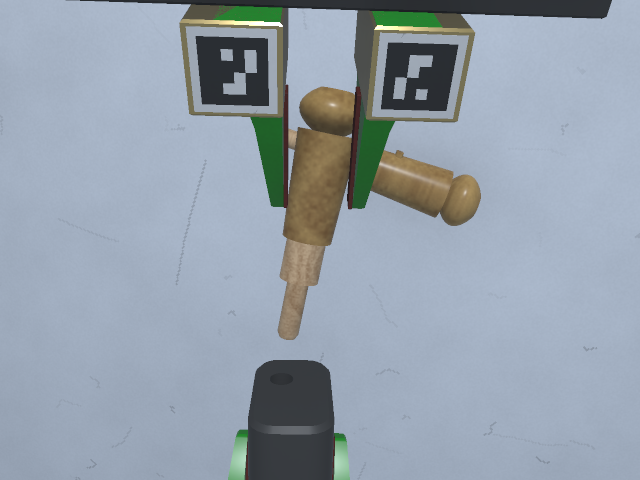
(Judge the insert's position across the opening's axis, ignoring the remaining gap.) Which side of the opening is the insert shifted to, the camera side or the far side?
The far side, 1.3 mm.
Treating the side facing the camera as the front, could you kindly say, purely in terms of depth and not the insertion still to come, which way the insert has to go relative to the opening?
Toward the front
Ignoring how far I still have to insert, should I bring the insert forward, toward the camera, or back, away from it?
I should bring it forward.
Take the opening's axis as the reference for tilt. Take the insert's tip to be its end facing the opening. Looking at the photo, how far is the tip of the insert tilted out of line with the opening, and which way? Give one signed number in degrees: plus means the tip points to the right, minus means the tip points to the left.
-10°
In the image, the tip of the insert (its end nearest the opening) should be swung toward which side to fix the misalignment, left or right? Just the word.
right
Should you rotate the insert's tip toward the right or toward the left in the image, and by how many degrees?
Toward the right, 10°
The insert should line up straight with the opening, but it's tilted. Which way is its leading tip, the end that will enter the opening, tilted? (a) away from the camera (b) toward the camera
b
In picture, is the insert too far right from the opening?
Yes
